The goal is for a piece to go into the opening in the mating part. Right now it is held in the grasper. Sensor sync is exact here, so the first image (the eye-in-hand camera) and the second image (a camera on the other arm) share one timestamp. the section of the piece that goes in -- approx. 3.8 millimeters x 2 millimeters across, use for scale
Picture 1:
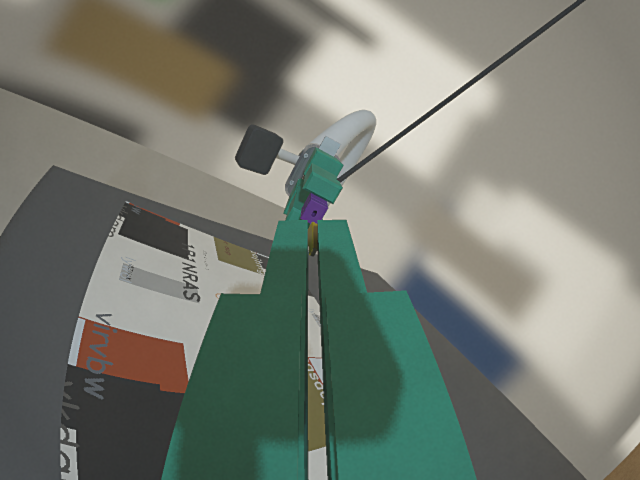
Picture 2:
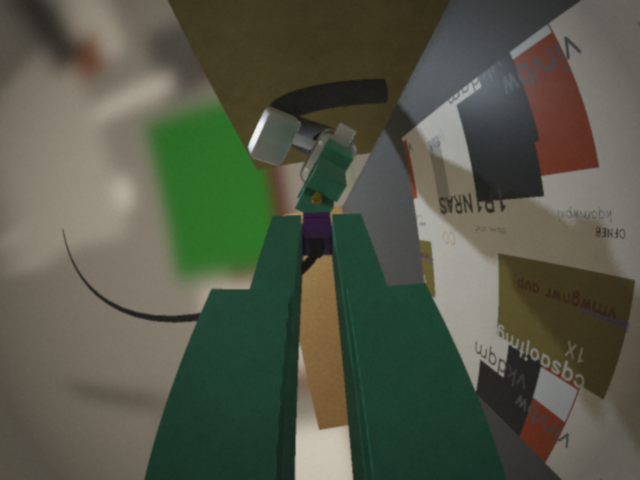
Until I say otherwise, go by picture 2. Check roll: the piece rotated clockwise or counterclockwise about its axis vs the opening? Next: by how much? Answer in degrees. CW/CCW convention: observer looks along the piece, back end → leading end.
Can't tell exactly from this view: somewhere between 23° clockwise and 13° counterclockwise. I'd look again from closer, or from another side.

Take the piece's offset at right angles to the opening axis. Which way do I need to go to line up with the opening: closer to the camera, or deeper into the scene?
Deeper into the scene.

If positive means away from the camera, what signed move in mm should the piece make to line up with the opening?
+1.8 mm

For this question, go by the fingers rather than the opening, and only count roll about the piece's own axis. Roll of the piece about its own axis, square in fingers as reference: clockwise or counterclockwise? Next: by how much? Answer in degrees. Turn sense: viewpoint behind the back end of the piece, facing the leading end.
Unclear from this view: somewhere between 37° clockwise and 1° clockwise. I'd look again from closer, or from another side.

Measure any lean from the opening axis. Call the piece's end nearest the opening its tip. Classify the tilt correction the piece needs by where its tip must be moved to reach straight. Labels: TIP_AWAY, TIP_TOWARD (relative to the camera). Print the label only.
TIP_AWAY

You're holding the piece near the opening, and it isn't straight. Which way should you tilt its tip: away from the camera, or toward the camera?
away

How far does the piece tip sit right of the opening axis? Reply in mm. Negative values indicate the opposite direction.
-0.7

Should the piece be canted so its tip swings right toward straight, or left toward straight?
Right

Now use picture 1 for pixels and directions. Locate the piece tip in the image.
(312, 223)

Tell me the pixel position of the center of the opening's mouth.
(314, 213)

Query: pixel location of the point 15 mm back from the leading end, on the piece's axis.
(312, 239)

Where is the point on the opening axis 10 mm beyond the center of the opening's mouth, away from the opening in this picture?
(314, 218)

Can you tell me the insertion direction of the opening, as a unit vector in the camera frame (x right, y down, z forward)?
[-0.03, -0.39, 0.92]

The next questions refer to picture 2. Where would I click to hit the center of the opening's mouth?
(316, 222)

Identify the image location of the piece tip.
(315, 203)

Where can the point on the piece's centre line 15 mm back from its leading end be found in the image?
(318, 196)

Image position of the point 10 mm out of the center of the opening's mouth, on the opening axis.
(316, 214)

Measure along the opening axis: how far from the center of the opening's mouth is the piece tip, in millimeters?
22.4 mm

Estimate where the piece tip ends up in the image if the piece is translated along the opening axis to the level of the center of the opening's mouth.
(315, 219)

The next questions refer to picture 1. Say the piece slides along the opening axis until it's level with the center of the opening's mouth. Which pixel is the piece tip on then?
(312, 211)

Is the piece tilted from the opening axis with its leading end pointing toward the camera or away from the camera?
Toward

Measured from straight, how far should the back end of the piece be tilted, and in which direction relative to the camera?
9°, toward the camera

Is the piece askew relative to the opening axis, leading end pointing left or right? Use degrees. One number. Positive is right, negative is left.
-1
